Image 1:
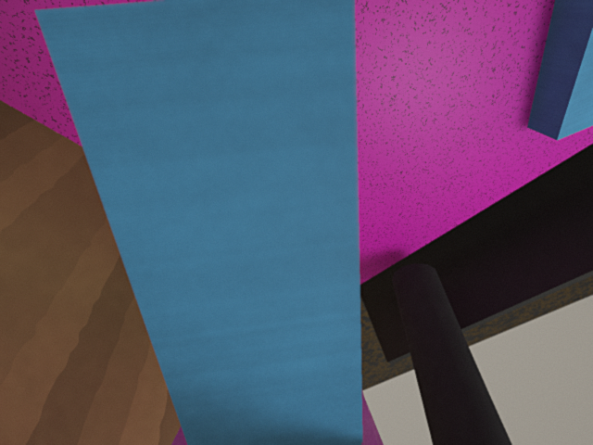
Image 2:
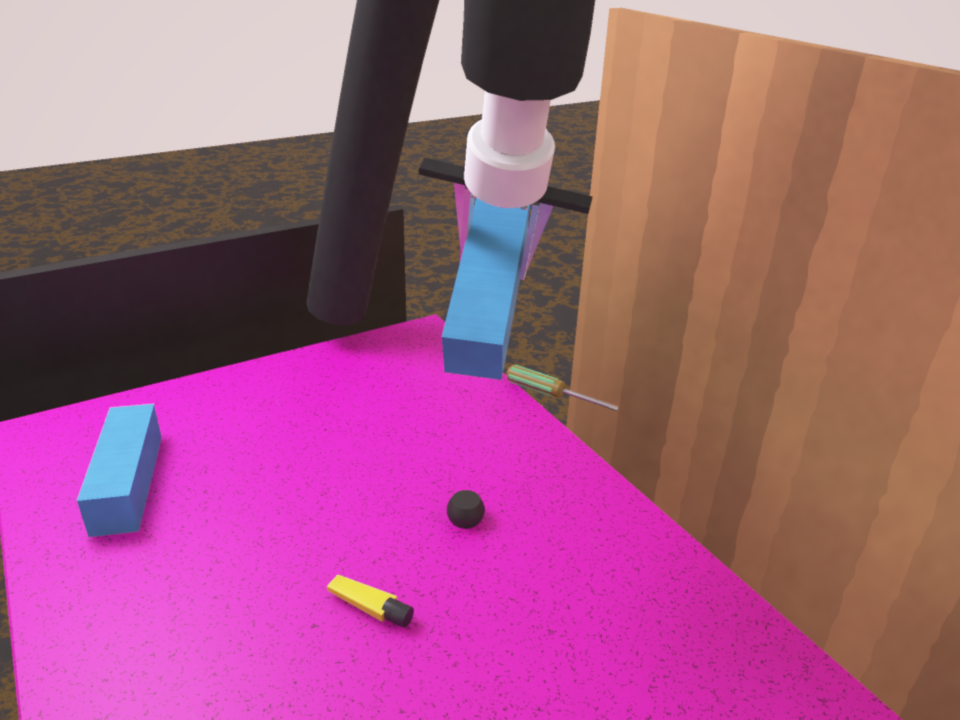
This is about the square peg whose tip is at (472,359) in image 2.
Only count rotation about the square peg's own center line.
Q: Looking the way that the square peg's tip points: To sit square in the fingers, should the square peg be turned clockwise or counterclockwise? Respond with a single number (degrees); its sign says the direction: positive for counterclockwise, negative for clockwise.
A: 5

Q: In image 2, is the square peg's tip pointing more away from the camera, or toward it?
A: toward

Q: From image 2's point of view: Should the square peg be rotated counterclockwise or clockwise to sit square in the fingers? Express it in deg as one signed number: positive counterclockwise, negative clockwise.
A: -5
